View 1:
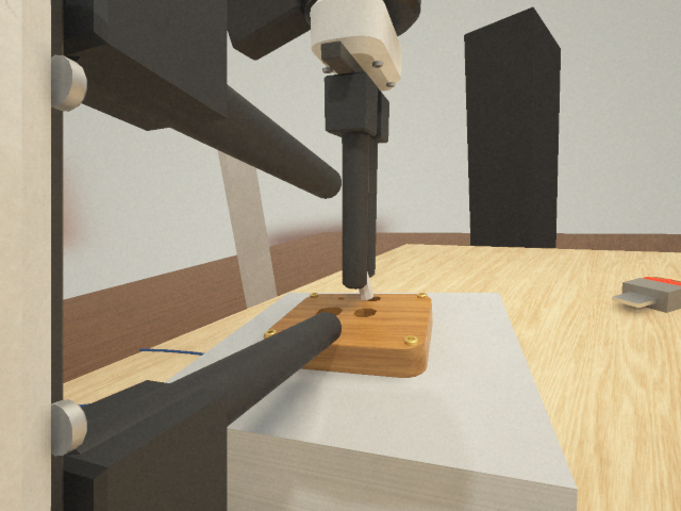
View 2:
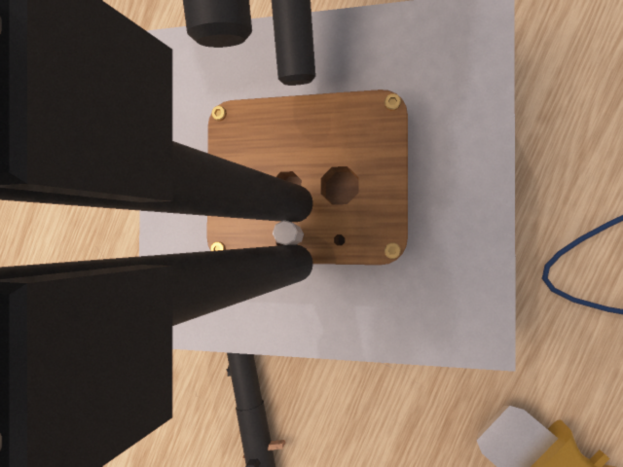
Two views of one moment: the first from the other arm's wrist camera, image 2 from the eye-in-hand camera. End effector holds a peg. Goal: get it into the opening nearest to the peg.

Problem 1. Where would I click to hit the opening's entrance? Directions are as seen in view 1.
(373, 298)
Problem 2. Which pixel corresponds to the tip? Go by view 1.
(367, 298)
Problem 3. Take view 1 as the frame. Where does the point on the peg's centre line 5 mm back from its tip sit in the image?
(365, 290)
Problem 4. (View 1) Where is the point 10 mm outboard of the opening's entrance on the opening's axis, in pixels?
(372, 283)
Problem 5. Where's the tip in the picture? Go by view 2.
(293, 235)
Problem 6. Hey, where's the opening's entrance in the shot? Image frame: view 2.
(286, 239)
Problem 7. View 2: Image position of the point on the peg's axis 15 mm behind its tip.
(289, 233)
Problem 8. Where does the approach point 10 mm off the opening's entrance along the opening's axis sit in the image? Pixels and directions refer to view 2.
(279, 239)
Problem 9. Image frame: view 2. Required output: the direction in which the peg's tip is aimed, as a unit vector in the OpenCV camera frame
[0.05, 0.03, 1.00]
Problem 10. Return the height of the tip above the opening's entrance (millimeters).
1
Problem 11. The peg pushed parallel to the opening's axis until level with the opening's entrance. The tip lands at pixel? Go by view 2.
(294, 235)
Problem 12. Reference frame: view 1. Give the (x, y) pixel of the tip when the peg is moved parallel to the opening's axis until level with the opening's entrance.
(367, 300)
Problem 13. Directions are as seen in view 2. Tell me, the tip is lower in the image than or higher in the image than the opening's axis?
Higher
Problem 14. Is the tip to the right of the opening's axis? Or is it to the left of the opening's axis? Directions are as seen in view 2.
Right
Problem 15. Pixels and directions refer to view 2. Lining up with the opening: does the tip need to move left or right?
Left
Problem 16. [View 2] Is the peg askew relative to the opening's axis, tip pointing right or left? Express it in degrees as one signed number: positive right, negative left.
-8
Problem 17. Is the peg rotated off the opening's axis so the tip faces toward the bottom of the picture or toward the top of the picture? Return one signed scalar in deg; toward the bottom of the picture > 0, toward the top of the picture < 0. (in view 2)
1
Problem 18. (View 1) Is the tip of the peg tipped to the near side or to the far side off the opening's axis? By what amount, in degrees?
1° to the near side
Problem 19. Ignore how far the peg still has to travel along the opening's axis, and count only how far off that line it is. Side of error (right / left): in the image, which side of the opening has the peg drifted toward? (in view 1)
Left
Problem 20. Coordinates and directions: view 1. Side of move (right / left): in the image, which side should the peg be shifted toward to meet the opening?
Right
